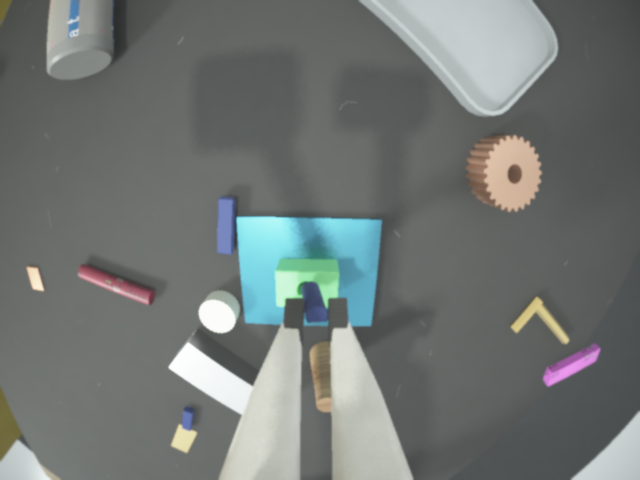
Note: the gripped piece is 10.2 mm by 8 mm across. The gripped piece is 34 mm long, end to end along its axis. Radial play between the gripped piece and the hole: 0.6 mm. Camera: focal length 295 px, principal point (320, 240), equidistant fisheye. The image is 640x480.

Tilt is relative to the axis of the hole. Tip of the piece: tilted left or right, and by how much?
Left by 6°
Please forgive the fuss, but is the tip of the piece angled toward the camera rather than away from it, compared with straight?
No
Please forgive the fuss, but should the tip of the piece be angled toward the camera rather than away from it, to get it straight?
Yes
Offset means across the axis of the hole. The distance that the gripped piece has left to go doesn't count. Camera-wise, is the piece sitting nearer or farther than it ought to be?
nearer
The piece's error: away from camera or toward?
Toward the camera.
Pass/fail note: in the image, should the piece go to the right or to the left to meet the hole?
To the left
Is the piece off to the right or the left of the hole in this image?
The right
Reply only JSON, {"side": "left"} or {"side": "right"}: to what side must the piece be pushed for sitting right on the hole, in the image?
{"side": "left"}
